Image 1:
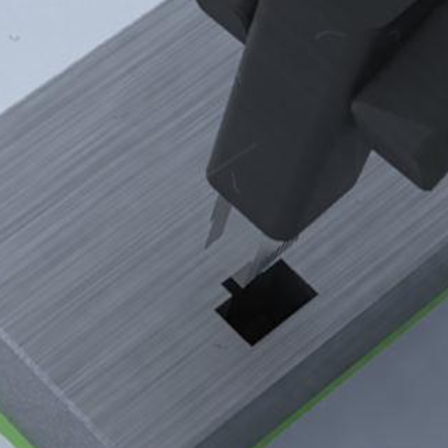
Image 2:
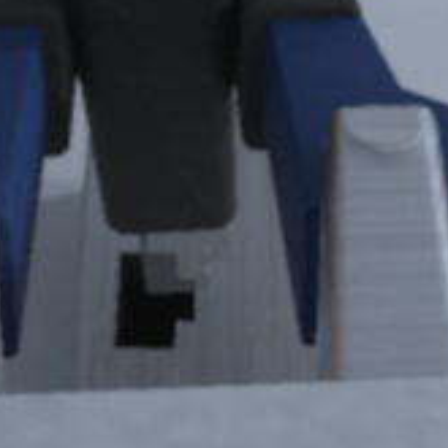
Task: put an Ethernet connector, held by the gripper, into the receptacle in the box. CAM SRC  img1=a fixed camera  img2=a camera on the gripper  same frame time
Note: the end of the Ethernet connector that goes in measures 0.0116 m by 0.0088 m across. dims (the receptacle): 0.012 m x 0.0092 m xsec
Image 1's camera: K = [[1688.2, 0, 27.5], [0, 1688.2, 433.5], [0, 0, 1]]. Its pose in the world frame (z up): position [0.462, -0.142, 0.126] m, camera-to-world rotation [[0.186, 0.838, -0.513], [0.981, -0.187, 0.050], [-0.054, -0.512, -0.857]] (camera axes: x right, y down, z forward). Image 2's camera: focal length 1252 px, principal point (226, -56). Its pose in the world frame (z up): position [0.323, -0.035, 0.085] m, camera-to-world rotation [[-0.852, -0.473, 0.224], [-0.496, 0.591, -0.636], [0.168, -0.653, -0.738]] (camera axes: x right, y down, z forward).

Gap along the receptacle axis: 11.3 mm
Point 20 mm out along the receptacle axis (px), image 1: (295, 217)

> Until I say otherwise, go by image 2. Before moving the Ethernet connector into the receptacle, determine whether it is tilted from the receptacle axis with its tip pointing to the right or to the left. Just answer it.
Right
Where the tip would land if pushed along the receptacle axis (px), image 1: (241, 289)

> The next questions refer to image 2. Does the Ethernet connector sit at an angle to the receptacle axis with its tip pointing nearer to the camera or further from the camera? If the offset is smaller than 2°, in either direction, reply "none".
none
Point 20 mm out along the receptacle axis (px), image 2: (143, 213)
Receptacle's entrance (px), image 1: (266, 302)
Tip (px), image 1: (255, 242)
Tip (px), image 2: (177, 243)

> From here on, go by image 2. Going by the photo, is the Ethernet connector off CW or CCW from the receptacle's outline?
It's off 3° CCW.

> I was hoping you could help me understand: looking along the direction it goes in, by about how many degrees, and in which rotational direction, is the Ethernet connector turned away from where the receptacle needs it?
3° counterclockwise
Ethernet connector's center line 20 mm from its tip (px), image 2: (167, 145)
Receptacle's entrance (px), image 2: (146, 299)

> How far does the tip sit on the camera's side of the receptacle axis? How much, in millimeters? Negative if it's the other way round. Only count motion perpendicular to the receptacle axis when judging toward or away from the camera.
-1.0

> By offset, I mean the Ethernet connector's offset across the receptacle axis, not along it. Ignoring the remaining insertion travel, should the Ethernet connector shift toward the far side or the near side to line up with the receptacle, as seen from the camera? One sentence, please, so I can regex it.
It should shift toward the near side.
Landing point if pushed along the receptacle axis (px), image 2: (176, 290)
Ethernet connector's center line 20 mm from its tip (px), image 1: (290, 153)

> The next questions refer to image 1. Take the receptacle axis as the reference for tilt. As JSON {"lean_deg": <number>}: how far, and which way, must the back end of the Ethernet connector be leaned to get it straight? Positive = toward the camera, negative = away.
{"lean_deg": -2}

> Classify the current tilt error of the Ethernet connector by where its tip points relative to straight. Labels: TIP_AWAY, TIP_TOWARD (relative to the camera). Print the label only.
TIP_AWAY
